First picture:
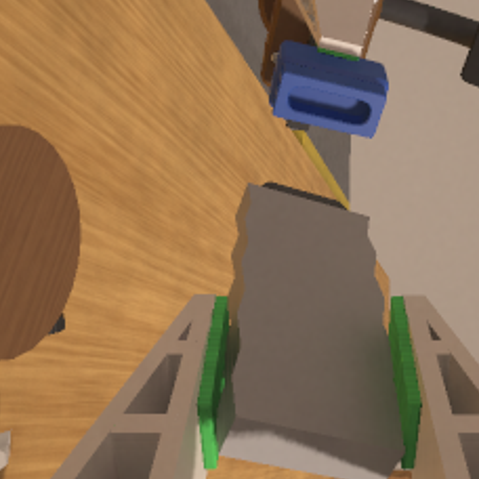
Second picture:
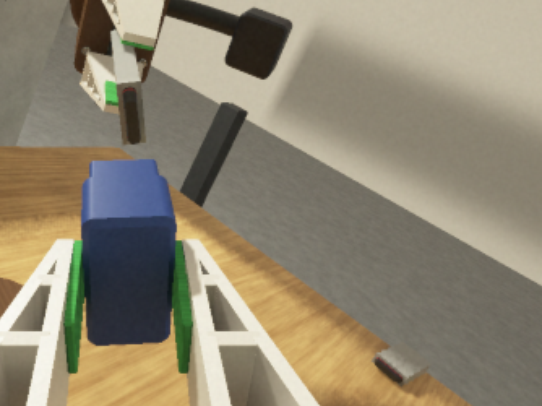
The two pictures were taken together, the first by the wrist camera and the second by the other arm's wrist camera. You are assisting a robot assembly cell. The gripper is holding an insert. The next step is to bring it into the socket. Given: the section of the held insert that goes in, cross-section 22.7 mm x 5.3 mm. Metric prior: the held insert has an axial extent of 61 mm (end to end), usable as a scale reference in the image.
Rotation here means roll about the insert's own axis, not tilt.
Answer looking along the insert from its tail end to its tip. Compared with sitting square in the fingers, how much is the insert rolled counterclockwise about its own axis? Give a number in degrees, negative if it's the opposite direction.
-20

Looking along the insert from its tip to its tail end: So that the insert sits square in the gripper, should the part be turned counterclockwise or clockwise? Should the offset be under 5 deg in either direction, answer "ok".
clockwise

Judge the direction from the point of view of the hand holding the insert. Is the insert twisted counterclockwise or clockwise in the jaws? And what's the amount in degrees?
20 deg clockwise

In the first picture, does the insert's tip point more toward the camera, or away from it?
away
